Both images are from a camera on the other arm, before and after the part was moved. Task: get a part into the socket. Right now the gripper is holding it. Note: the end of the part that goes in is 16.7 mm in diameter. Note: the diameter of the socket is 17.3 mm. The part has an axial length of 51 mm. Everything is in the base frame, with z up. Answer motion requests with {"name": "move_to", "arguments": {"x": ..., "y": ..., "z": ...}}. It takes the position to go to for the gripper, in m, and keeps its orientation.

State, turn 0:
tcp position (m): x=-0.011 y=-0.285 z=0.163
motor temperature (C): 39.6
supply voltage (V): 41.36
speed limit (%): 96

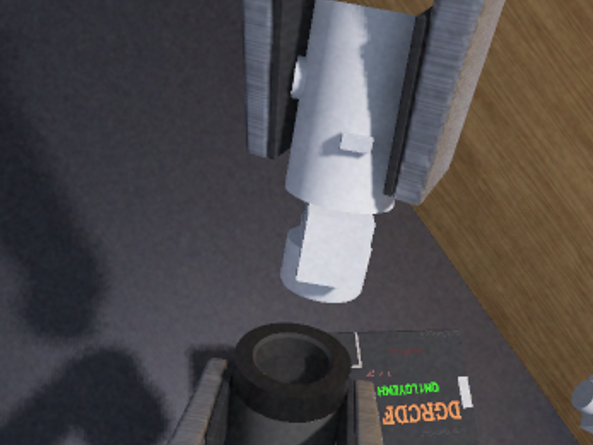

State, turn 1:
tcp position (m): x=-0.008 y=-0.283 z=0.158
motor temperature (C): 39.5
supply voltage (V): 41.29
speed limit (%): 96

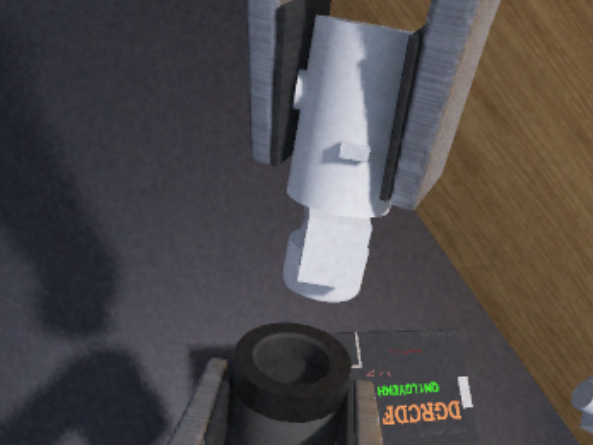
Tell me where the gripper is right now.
x=-0.008 y=-0.283 z=0.158
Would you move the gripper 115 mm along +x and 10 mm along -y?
{"name": "move_to", "arguments": {"x": 0.107, "y": -0.293, "z": 0.158}}
